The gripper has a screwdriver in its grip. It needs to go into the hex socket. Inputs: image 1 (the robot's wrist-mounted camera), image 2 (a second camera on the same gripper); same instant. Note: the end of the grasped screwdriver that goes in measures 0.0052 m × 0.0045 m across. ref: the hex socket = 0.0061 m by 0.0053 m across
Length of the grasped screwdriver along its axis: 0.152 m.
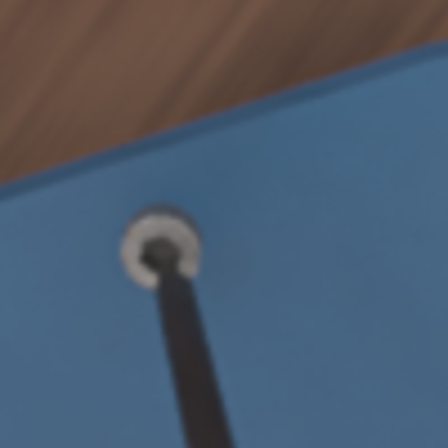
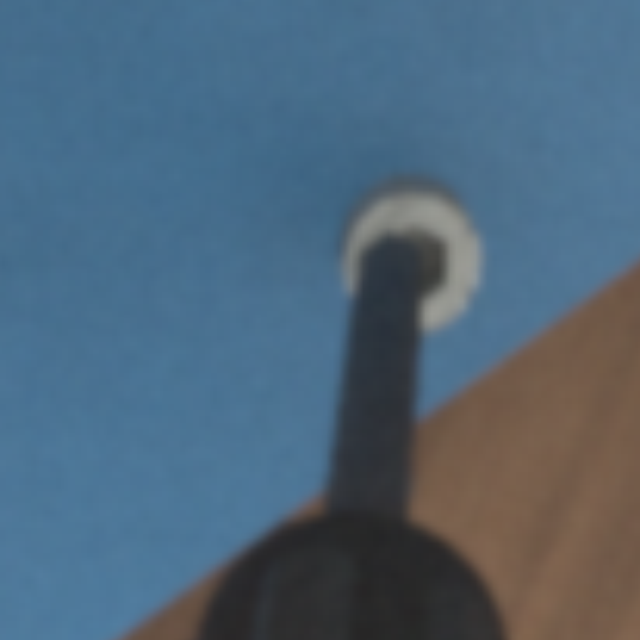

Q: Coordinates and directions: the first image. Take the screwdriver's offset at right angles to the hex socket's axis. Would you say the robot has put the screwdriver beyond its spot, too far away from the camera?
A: Yes
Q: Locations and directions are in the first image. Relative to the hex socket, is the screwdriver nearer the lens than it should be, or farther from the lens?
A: Farther
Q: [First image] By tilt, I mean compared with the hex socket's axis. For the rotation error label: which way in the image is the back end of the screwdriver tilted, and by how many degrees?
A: Right, 7°
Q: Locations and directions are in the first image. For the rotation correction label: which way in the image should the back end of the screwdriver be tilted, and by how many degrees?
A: Left, 7°
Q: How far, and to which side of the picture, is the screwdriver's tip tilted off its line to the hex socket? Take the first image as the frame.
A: 7° to the left
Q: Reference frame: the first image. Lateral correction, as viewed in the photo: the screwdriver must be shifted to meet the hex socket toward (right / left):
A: Left
